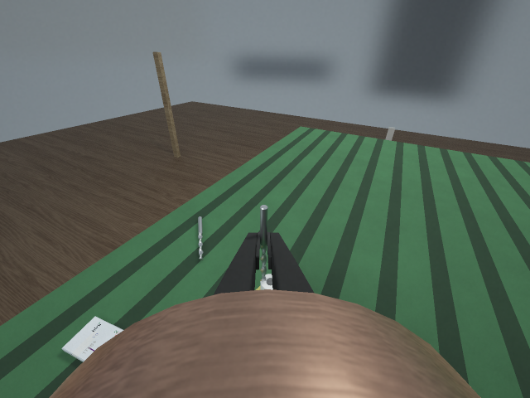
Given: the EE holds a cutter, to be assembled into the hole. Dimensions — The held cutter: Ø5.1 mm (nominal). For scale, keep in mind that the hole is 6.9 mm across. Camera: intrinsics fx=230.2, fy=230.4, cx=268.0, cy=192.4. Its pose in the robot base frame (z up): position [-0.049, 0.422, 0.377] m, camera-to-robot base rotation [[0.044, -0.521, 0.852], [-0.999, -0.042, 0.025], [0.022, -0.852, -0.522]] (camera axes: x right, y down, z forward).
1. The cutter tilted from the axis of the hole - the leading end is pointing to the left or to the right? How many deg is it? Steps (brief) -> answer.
Leading end at (263, 280)
50 mm back along its center line: (263, 233)
If it were straight, that would be at (263, 233)
The difference has a component of 0.3 px to the left
At about 1.44 px/mm, that's 0.3 / 1.44 = 0.2 mm
Its top leans asin(0.2 / 50) = 0° that way
Final answer: 0°
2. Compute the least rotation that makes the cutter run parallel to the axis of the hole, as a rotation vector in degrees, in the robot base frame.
[0, 1, 0]
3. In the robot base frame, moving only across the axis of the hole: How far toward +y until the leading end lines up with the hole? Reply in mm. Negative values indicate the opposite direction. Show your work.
Move to the right ≈ 5.8 mm, along [0.03, -1.00, 0.00]
Move further from the camera ≈ -0.2 mm, along [1.00, 0.03, 0.00]
y: 5.8 × -1.0 + -0.2 × 0.03 = -5.8 mm
Final answer: -5.8
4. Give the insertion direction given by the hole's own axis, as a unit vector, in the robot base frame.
[0.00, 0.00, -1.00]
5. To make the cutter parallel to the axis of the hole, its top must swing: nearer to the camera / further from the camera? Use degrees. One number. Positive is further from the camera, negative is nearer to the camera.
+1
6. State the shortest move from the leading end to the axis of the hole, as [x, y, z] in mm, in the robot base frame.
[0.0, -5.8, 0.0]
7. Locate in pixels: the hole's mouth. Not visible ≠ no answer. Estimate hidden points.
(270, 281)
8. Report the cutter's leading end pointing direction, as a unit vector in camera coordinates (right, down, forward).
[-0.02, 0.85, 0.53]
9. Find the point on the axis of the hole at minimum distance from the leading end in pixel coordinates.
(270, 280)
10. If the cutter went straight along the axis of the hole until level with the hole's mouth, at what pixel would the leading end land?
(263, 281)
